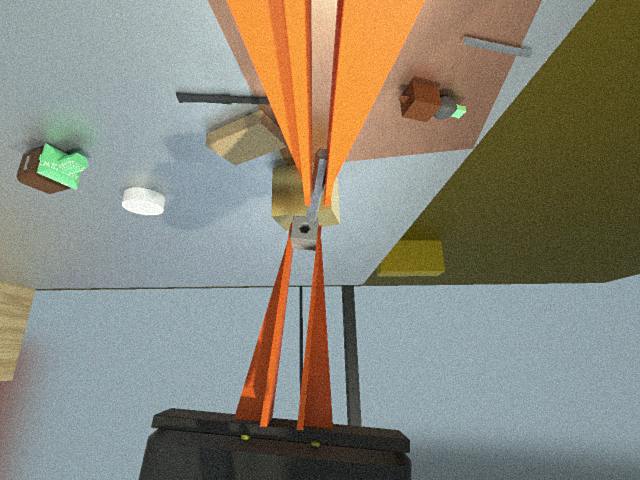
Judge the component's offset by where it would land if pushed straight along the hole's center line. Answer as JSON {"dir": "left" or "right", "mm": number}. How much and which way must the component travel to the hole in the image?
{"dir": "left", "mm": 3.9}
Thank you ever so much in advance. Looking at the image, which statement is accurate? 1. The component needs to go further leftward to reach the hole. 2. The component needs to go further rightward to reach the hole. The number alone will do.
1
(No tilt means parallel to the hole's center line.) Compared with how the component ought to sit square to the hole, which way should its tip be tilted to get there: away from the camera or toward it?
Away from the camera
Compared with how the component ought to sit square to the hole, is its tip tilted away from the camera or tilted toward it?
Toward it
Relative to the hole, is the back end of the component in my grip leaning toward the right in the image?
Yes
